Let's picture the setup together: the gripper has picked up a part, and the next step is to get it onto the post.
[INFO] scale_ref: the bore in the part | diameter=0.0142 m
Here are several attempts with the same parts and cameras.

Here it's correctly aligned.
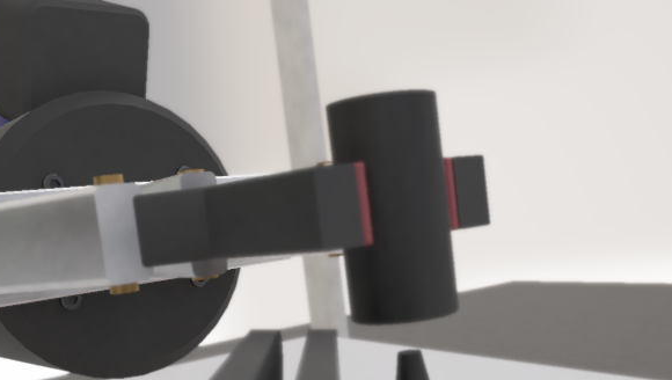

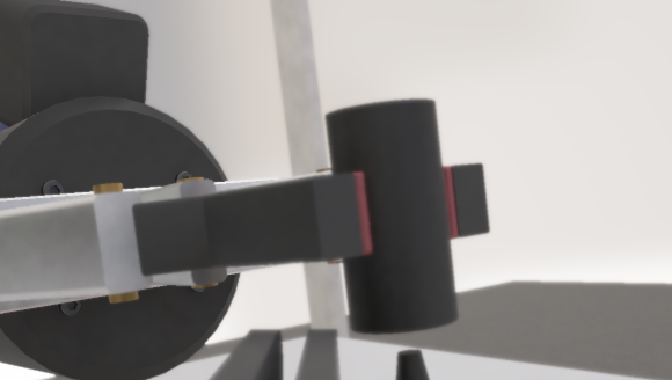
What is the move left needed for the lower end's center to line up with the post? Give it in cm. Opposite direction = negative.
-0.02
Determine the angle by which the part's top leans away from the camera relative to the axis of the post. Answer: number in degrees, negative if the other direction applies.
0
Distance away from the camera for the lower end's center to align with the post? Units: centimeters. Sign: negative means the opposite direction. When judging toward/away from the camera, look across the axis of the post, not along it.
0.02

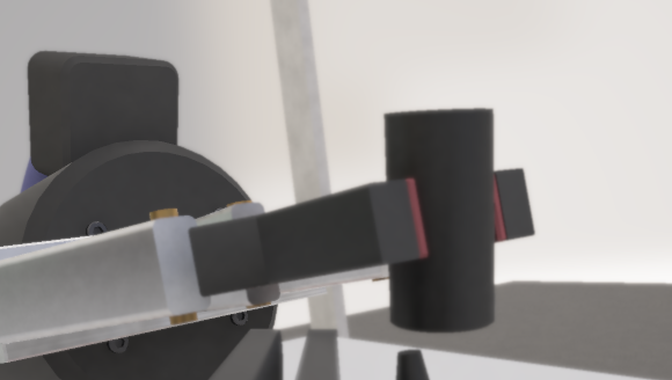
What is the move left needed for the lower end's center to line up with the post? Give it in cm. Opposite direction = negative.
0.57
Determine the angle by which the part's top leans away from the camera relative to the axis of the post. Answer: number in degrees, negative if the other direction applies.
-4
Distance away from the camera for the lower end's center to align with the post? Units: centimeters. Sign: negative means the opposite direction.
-0.52

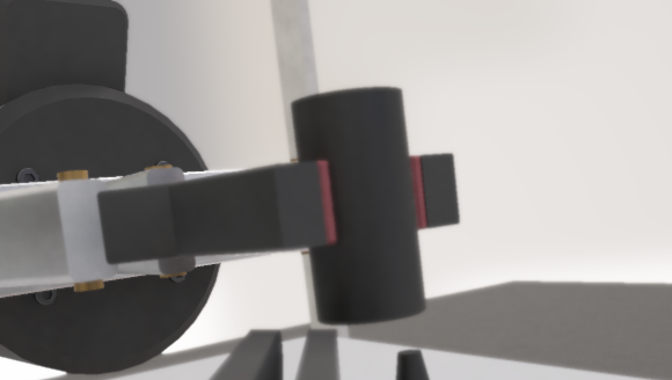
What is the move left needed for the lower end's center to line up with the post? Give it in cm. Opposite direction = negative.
-0.51
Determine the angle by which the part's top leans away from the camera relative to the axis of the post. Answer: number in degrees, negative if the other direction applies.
0
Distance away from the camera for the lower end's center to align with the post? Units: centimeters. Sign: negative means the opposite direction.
0.16

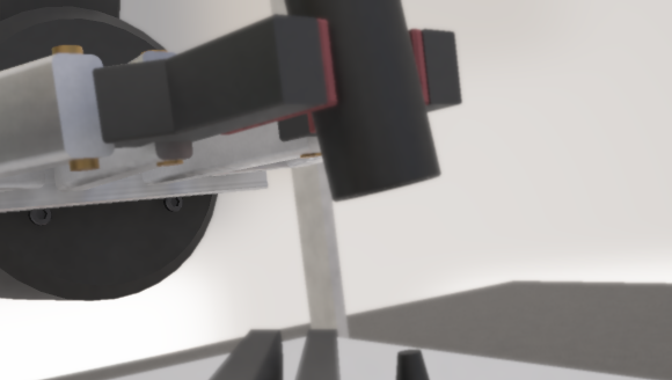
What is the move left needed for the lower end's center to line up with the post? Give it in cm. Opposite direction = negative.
-0.05
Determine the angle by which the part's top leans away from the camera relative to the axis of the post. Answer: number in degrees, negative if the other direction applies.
1
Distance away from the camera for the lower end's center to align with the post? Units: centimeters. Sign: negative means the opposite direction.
0.16
